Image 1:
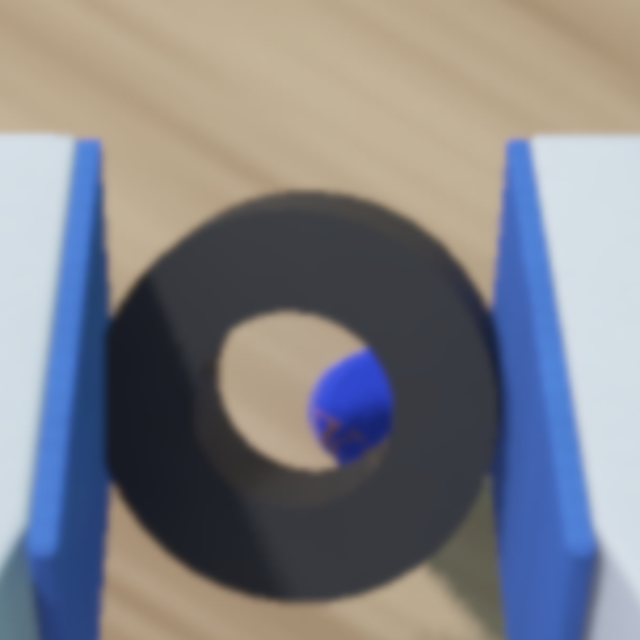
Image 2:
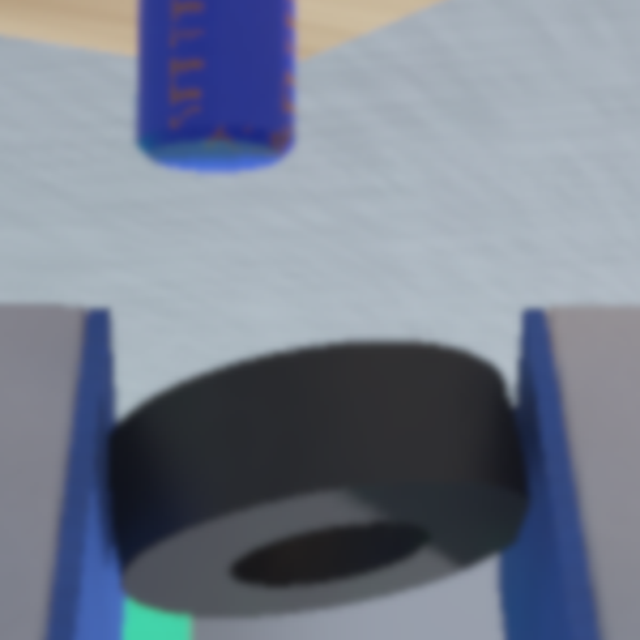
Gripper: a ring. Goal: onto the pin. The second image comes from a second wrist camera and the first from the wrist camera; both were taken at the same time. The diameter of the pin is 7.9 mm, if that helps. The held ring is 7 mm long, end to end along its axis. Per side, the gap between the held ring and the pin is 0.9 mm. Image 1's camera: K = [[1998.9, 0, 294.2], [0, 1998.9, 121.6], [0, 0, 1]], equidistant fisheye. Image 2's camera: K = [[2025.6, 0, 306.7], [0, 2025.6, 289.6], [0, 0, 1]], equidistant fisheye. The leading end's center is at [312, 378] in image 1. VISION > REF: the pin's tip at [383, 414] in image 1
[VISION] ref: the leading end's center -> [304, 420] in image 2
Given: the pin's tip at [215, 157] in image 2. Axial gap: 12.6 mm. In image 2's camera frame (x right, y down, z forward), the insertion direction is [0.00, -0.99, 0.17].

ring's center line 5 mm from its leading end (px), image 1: [298, 402]
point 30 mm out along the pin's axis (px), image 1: [422, 419]
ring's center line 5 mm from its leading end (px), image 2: [322, 517]
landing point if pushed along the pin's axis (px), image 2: [304, 166]
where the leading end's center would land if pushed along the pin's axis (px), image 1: [308, 380]
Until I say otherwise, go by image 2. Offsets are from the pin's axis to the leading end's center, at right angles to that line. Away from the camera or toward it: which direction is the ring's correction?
Toward the camera.
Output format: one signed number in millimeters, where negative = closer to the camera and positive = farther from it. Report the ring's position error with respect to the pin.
2
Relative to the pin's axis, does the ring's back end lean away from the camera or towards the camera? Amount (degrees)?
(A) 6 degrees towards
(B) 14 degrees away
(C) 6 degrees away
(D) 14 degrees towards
D
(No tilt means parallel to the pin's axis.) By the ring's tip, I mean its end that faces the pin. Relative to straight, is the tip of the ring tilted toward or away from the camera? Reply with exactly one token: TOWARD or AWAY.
AWAY
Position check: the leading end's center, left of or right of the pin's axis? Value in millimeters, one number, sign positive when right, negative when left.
4
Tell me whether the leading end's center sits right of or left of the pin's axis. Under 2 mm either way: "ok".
right
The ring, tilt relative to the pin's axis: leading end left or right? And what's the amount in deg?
10 degrees left
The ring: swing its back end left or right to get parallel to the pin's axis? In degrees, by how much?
10 degrees left
